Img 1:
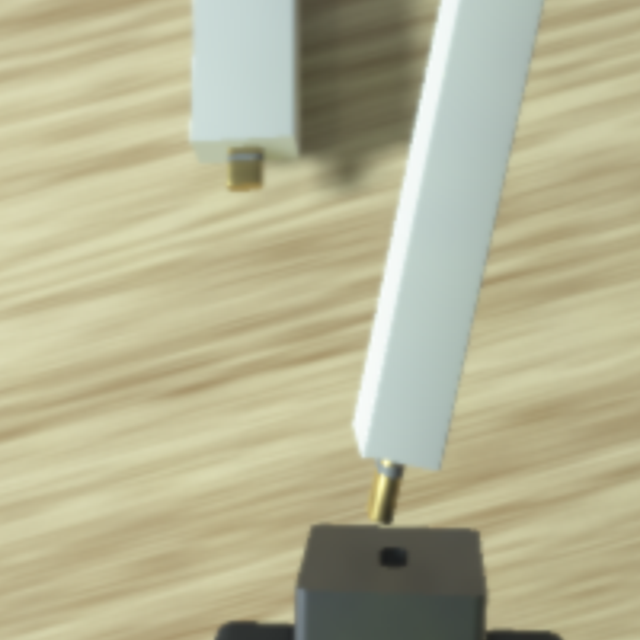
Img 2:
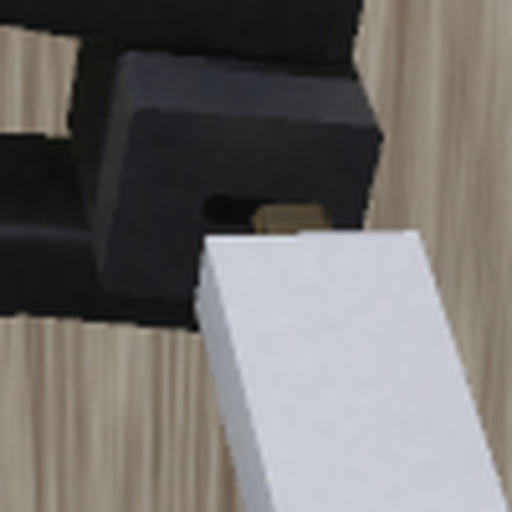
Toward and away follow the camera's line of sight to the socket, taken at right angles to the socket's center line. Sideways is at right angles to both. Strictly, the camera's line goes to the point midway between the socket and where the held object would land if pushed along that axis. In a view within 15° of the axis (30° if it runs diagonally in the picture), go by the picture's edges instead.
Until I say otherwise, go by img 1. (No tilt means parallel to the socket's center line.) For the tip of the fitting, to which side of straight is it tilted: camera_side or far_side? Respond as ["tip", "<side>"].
["tip", "camera_side"]
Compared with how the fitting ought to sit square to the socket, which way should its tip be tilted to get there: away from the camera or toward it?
Away from the camera
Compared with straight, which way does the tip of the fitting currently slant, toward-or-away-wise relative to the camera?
Toward the camera
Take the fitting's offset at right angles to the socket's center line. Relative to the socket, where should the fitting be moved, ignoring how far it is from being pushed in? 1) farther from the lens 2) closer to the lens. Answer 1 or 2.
2
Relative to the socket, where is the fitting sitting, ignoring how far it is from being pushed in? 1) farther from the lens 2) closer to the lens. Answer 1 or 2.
1
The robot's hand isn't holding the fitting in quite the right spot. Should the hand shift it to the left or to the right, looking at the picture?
It should shift it to the right.
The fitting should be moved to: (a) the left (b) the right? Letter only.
b
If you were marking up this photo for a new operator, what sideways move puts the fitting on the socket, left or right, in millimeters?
Right, 1 mm
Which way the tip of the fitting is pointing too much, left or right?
It points too much to the left.
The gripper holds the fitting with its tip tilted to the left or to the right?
The tip is tilted to the left.
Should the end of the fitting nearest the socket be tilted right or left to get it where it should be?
right
